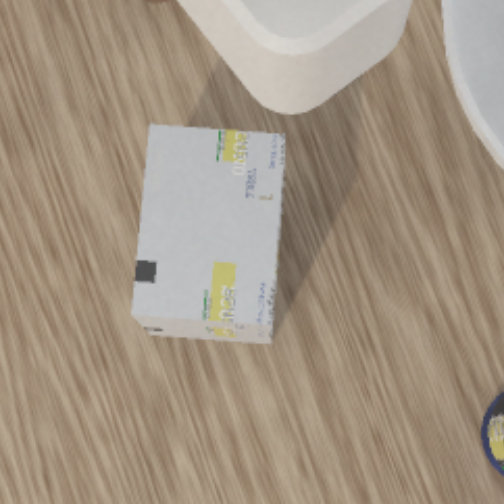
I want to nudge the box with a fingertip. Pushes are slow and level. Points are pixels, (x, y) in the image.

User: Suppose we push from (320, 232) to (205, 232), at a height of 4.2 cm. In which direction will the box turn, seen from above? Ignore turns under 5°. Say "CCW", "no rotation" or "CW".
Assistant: no rotation
